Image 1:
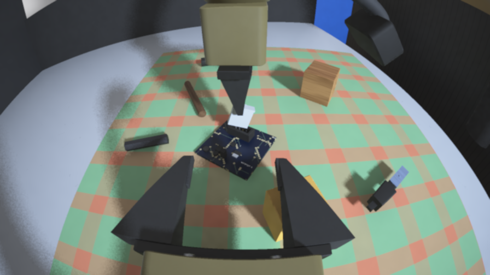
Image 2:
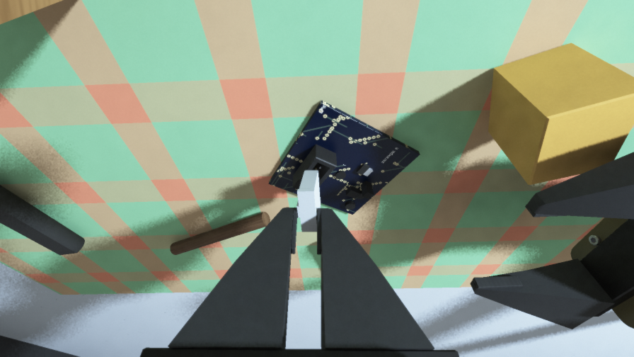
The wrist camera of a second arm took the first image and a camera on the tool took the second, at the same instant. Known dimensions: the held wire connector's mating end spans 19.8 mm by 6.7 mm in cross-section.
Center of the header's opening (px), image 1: (241, 127)
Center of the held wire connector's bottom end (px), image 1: (237, 124)
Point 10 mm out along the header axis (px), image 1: (240, 119)
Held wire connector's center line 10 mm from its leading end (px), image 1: (240, 116)
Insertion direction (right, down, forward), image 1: [0.02, 0.71, 0.70]
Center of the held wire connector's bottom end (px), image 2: (312, 187)
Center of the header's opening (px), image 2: (313, 177)
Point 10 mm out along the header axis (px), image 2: (313, 192)
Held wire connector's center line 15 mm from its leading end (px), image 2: (309, 203)
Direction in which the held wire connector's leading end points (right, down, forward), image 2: [0.09, -0.46, 0.88]
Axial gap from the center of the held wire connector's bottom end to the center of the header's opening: 3.4 mm
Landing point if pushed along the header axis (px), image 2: (312, 182)
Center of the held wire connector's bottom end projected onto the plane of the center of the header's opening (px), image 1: (237, 127)
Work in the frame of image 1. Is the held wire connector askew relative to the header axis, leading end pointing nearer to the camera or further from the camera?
Nearer
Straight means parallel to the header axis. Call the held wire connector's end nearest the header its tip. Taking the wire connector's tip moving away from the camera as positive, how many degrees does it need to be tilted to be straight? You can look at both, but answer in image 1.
4°
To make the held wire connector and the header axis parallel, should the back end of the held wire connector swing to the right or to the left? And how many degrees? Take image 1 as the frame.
Left, 19 deg
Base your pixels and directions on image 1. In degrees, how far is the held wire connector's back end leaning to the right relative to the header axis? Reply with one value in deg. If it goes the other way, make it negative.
+19
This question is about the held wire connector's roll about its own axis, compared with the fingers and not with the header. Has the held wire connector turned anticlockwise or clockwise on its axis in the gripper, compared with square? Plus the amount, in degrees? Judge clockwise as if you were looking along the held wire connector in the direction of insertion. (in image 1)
Anticlockwise, 6 deg
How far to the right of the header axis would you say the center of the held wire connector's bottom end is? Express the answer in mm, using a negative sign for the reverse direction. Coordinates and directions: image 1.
-3.6
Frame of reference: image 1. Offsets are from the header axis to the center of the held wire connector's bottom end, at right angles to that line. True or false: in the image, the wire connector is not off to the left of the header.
False
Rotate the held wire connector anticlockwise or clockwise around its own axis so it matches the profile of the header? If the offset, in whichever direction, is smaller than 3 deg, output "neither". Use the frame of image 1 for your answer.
Clockwise
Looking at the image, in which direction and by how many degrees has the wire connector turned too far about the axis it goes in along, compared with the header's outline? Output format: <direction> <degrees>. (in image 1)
counterclockwise 35
